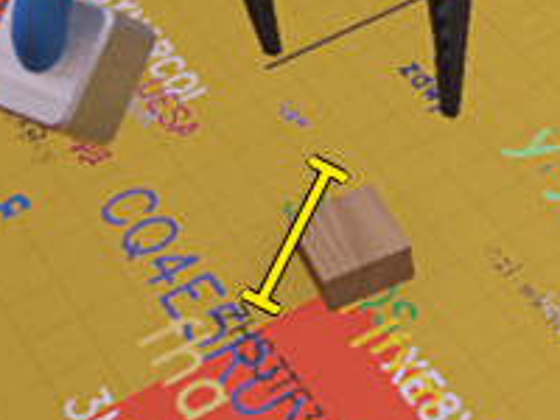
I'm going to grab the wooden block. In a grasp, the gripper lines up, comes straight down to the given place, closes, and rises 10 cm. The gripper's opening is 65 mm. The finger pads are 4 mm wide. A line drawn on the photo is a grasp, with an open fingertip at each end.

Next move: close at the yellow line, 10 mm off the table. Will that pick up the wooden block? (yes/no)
no
